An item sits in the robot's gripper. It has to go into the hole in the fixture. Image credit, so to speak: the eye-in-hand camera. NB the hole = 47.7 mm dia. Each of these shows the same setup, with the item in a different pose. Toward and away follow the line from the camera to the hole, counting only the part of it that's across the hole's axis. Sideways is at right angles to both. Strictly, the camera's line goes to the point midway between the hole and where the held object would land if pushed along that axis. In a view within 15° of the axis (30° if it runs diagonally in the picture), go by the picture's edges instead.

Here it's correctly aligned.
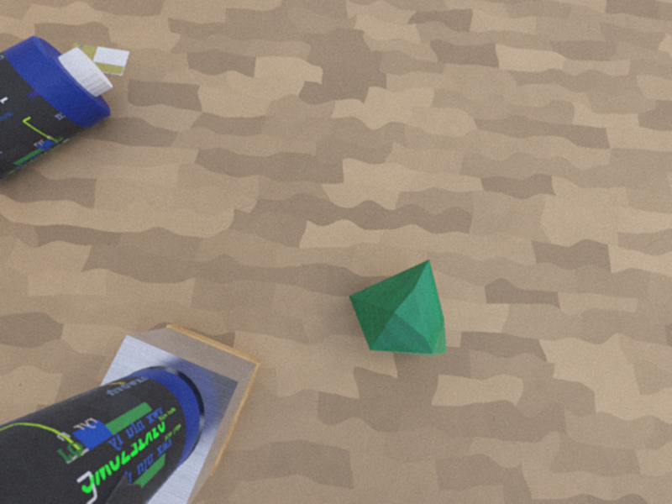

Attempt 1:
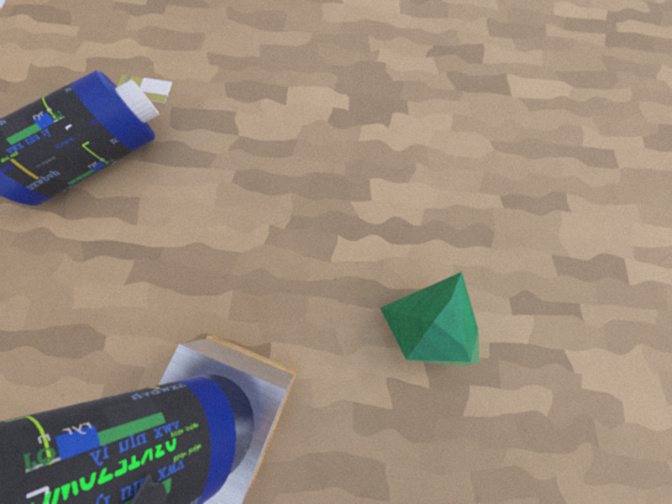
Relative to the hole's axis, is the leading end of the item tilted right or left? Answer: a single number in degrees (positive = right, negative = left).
28

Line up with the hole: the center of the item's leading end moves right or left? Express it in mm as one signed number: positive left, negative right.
3
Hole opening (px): (203,428)

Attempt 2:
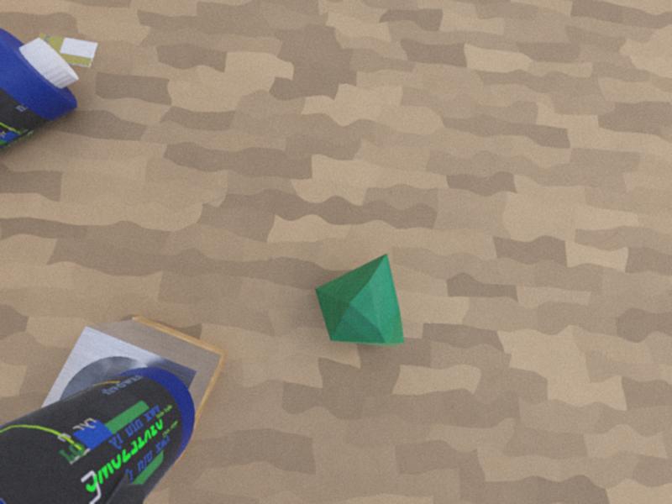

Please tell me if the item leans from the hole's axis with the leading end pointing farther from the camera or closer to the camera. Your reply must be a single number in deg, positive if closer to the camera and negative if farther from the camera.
-1

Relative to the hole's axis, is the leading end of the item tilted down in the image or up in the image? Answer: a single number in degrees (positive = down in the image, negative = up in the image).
-2

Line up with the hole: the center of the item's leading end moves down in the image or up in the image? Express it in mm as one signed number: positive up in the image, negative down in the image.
12
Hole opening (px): (110,409)

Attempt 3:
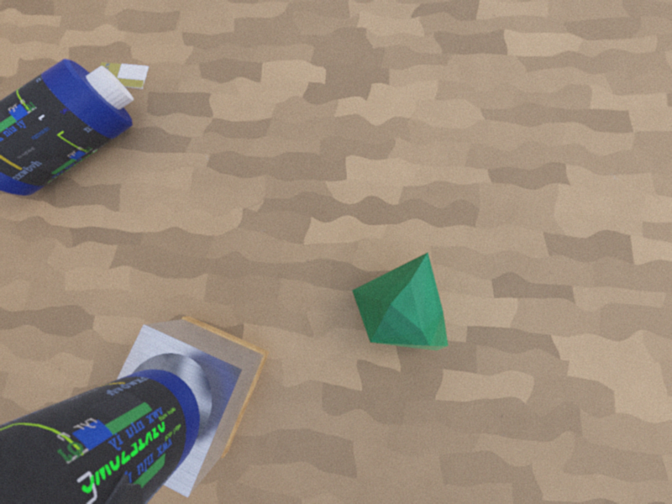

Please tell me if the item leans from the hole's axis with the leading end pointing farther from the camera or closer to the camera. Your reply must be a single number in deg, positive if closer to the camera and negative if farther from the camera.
-4

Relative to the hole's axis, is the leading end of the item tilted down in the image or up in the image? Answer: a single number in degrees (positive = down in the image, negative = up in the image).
-2

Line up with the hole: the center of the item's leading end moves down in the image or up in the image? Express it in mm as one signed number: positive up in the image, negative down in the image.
4
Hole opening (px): (165,402)

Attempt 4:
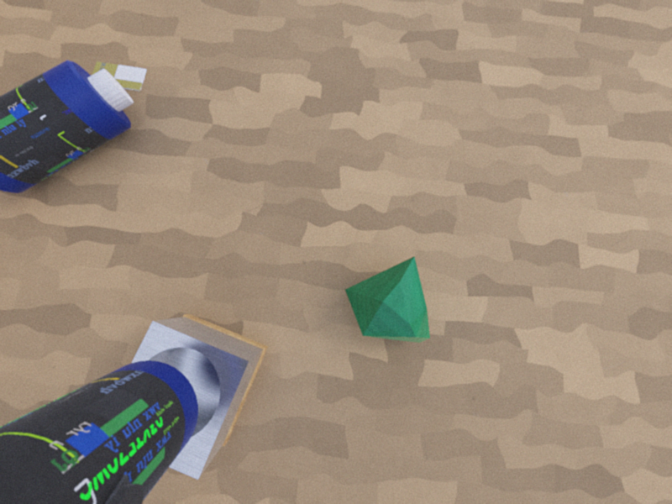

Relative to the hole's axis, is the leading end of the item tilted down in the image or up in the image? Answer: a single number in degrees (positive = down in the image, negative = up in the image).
-6
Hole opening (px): (175,393)

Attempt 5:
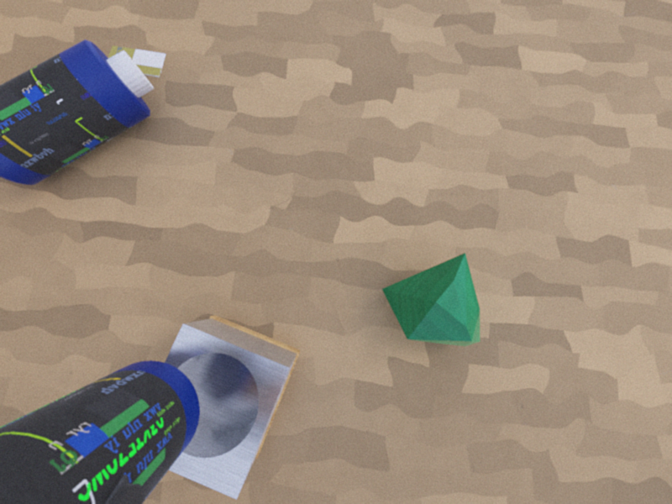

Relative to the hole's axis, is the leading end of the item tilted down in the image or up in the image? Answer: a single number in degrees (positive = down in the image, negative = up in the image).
-5
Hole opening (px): (209,403)
